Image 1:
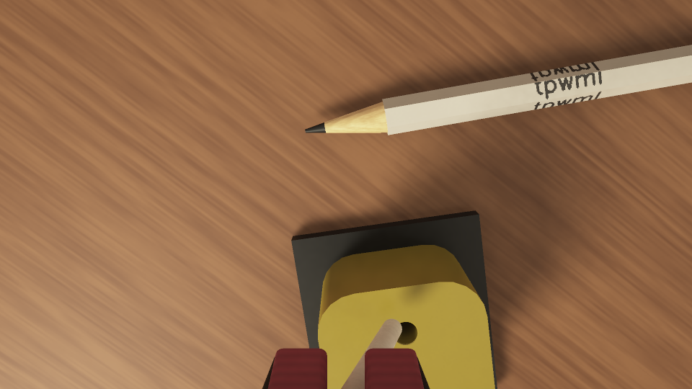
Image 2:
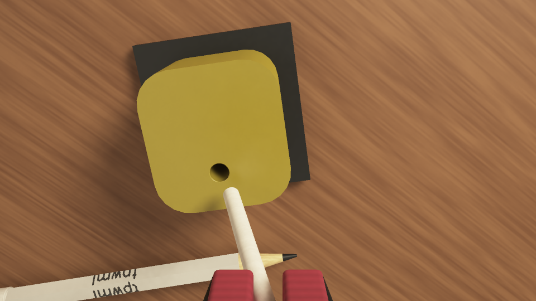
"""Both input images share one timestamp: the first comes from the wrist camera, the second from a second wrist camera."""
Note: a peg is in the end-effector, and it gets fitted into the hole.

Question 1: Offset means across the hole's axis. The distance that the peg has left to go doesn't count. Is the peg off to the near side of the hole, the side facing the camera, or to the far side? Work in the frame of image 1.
near
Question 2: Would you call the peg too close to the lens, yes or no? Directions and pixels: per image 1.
Yes
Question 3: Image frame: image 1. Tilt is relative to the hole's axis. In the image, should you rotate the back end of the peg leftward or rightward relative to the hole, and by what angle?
Rightward, 10.9°
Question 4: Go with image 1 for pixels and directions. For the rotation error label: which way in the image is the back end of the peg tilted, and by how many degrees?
Left, 10.9°
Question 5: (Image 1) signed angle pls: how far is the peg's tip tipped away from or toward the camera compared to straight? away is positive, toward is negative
+11.1°
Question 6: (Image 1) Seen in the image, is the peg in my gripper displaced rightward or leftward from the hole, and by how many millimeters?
Leftward, 3.2 mm
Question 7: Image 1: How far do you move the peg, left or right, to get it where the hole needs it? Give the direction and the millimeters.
3.2 mm right
